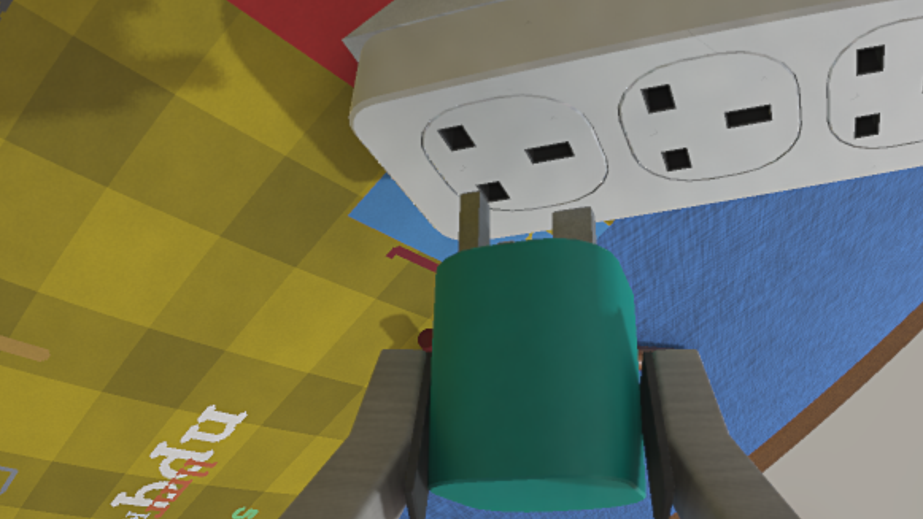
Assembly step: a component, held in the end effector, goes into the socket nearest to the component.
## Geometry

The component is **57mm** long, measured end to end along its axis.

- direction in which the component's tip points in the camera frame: [-0.01, -0.85, 0.53]
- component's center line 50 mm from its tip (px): (541, 462)
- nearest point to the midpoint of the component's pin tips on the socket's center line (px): (515, 221)
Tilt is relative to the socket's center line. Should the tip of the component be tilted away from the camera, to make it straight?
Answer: Yes
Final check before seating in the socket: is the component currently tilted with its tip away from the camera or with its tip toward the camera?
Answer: It is tilted with its tip 2° toward the camera.
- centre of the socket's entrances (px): (516, 159)
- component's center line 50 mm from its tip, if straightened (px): (538, 460)
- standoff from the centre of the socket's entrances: 15.6 mm
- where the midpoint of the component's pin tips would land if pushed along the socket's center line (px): (537, 154)
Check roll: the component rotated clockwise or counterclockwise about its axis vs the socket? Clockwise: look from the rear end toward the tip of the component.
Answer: clockwise
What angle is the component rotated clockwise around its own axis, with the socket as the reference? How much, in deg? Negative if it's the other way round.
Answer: 2
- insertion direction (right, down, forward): [0.00, -0.83, 0.56]
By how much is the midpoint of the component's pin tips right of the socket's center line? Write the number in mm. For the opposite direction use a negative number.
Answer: 4.5
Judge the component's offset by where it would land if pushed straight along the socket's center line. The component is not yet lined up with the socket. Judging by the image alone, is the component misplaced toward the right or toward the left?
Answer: Toward the right
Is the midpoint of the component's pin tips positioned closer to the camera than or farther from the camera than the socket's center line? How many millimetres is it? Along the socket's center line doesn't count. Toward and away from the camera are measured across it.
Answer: closer, 1.6 mm
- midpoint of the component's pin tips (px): (537, 217)
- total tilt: 2 degrees
